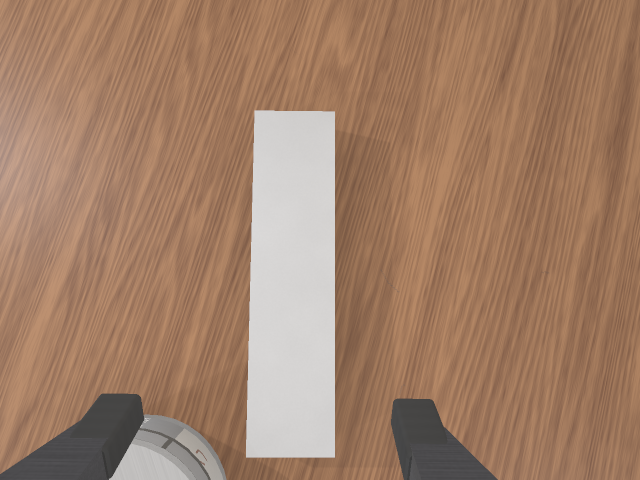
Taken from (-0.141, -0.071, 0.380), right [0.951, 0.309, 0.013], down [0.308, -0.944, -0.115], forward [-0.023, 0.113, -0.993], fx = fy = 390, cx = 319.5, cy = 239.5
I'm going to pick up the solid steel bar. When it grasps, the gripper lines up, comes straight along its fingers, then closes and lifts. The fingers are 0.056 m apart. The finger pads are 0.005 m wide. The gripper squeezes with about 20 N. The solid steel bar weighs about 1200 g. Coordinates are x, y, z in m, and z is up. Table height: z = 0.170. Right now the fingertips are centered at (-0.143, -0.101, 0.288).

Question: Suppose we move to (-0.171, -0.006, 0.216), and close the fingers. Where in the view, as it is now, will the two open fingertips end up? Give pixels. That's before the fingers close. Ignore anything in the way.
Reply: (233, 120) and (361, 124)

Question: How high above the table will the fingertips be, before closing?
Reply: 0.046 m

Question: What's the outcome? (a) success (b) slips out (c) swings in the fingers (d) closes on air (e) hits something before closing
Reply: d

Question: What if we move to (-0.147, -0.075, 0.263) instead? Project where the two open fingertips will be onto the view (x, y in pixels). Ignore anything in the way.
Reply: (198, 290) and (387, 294)

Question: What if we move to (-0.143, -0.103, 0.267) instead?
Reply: (174, 389) and (375, 392)
